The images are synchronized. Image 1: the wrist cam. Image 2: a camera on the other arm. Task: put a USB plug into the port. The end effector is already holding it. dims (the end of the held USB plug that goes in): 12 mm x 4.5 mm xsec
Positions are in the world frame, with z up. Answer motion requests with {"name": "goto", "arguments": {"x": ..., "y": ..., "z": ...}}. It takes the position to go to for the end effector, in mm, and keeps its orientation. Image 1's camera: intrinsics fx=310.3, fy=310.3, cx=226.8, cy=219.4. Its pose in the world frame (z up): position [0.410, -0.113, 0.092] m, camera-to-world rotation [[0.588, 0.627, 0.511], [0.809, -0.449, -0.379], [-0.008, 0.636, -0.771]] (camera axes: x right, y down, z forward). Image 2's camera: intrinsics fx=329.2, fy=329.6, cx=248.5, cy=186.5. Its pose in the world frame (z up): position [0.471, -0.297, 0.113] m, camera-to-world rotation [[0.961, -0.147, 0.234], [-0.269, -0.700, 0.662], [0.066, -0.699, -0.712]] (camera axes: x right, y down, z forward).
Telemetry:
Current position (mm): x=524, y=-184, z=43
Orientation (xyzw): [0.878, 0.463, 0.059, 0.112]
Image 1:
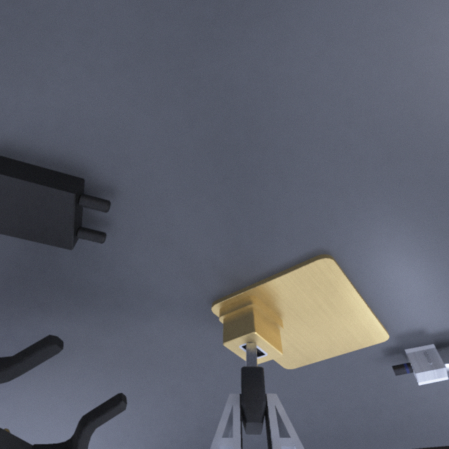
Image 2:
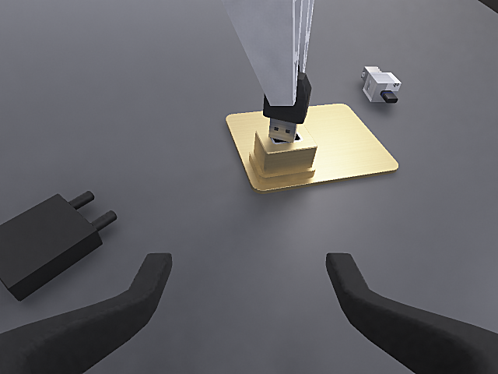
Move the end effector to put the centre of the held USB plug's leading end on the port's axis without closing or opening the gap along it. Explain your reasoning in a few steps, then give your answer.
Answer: Now at x=524, y=-184, z=43
Move by x=2, y=0, z=0
x: 524 + 2 = 526
y: -184 + 0 = -184
z: 43 + 0 = 43
Answer: {"name": "goto", "arguments": {"x": 526, "y": -184, "z": 43}}
